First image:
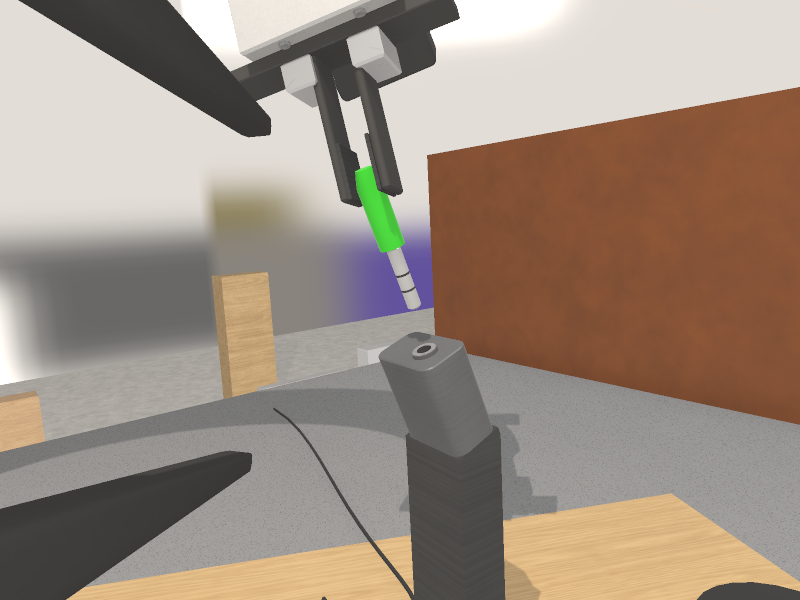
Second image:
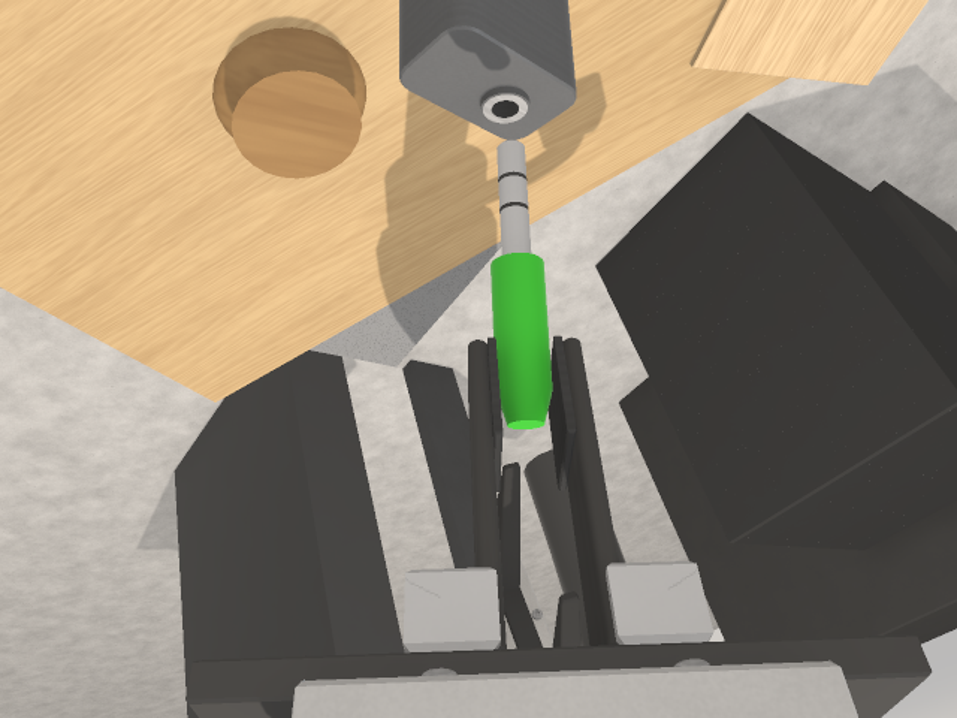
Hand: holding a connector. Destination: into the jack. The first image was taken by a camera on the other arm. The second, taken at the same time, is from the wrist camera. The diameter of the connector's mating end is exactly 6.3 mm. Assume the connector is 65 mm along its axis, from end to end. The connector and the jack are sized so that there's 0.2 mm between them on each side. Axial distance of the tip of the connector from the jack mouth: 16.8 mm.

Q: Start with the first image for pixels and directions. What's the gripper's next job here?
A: Move the connector 3 mm to the left and 9 mm nearer to the camera. Then slide it straight in.
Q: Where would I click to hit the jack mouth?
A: (424, 349)
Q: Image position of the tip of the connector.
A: (415, 307)
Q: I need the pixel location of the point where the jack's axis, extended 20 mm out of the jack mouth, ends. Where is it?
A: (409, 309)
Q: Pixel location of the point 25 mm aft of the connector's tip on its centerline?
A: (396, 257)
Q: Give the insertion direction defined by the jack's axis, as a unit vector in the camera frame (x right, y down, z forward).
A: [0.33, 0.88, 0.33]
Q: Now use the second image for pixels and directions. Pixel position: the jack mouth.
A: (505, 109)
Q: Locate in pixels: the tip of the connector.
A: (510, 145)
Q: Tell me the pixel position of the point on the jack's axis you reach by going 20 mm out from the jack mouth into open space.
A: (509, 179)
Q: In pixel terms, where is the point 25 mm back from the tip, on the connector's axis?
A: (516, 243)
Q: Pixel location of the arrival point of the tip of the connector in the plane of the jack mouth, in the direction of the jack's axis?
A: (507, 83)
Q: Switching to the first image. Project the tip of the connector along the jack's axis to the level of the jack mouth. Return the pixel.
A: (427, 339)
